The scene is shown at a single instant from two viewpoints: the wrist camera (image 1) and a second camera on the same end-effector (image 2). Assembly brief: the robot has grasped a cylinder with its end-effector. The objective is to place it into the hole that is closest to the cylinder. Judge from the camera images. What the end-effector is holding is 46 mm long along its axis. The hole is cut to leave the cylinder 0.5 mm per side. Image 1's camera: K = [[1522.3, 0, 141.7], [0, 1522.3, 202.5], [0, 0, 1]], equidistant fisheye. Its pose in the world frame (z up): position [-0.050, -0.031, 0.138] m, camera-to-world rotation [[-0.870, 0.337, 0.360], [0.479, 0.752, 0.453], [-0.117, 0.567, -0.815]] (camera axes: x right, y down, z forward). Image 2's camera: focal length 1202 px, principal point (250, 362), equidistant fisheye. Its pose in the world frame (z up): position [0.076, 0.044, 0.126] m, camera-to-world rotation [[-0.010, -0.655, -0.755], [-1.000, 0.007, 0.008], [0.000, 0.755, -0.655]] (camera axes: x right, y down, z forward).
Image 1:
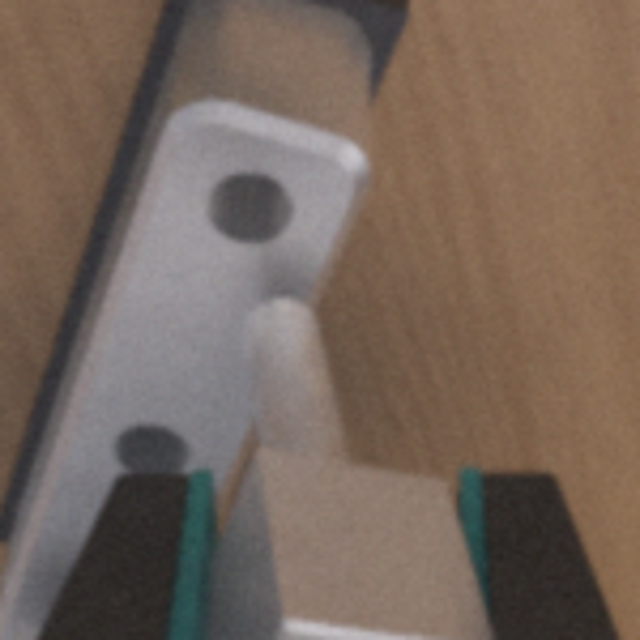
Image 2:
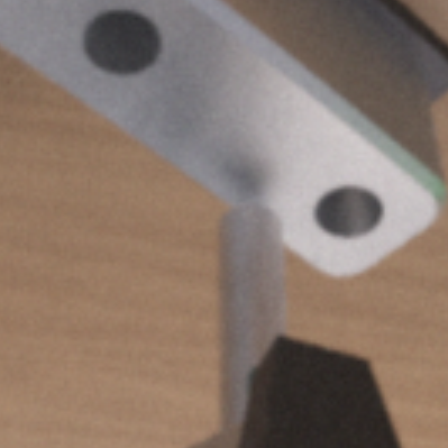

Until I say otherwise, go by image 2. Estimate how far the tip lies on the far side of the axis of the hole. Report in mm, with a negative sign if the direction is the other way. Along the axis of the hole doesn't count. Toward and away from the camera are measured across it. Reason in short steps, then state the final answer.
Image 2: tip at (250, 218), hole at (348, 212)
Image 1: tip at (278, 325), hole at (249, 208)
Let g be the gap along the axis, d the offset away from image 2's camera, and s the offset to the right in image 2
s ≈ -10.4 mm
In image 2 it looks -0.3 mm out along the axis: 0.67 g + 0.74 d + 0.04 s = -0.3
In image 1 it looks 10.1 mm out along the axis: 0.57 g - 0.46 d - 0.68 s = 10.1
Solving: g = 3.1 mm, d = -2.7 mm
Answer: -2.7
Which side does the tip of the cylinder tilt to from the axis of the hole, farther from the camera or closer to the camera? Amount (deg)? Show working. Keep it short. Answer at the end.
Tip at (250, 218)
10 mm back along its center line: (251, 298)
If it were straight, that would be at (250, 286)
The difference has a component of 12.9 px farther from the camera
At about 7.09 px/mm, that's 12.9 / 7.09 = 1.8 mm
Its tail end leans asin(1.8 / 10) = 10° that way, so its tip points closer to the camera
Answer: closer, 10°
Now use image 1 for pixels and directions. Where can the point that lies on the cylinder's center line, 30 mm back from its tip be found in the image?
(322, 550)
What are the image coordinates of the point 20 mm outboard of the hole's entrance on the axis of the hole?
(234, 357)
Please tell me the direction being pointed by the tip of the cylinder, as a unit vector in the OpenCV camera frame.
[-0.03, -0.49, 0.87]
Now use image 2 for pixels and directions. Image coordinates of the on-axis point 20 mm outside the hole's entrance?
(360, 352)
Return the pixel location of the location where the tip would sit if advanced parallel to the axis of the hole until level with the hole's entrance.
(250, 197)
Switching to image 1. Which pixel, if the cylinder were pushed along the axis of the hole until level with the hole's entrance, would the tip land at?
(280, 303)
